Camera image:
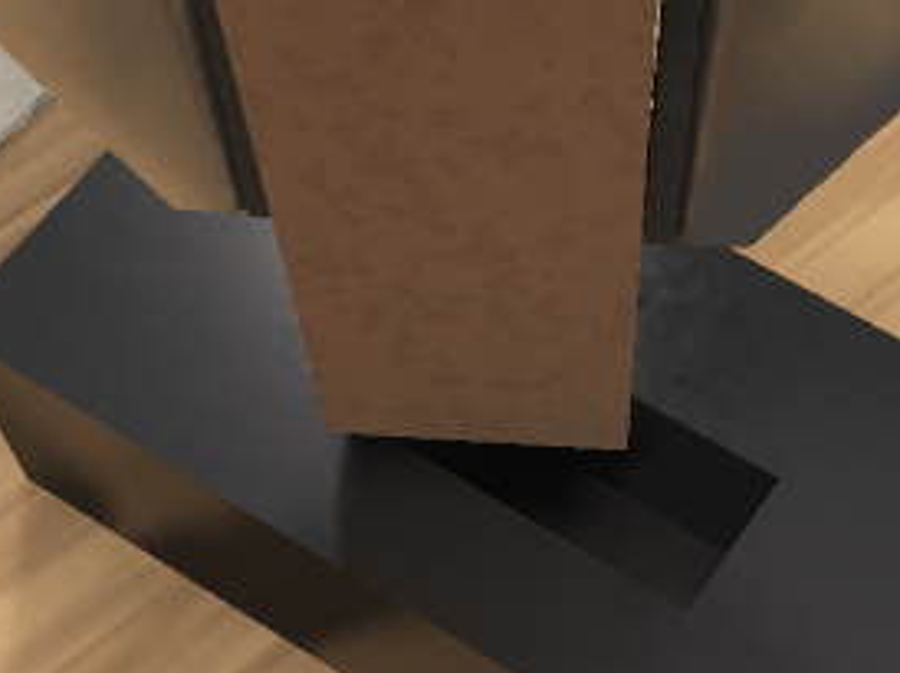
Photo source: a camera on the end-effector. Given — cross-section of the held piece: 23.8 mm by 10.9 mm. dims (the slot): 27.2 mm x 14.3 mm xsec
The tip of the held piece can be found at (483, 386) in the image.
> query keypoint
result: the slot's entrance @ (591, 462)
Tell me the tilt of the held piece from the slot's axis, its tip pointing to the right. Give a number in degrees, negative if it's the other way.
0.9
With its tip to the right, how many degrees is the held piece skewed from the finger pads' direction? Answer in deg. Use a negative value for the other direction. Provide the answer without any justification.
1.0
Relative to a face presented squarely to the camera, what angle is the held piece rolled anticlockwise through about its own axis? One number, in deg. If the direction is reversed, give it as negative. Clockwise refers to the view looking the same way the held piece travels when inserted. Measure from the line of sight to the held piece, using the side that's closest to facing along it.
-9.5
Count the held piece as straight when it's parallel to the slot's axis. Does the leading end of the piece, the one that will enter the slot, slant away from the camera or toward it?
away
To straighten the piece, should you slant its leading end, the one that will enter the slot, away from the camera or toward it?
toward
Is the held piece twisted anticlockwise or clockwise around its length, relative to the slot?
Anticlockwise
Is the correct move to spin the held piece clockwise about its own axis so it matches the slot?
Yes
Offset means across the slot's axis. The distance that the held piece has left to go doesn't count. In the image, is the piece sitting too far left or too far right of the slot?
Left
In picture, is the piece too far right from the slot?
No
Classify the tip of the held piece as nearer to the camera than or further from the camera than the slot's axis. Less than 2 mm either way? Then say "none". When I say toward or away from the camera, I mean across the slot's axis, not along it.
Further
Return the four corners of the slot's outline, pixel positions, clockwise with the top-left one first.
(501, 322), (780, 478), (687, 611), (403, 445)
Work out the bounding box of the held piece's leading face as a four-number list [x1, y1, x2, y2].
[338, 327, 625, 446]
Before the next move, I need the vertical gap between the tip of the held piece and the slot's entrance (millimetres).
3 mm
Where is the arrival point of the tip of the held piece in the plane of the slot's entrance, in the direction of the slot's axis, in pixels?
(484, 408)
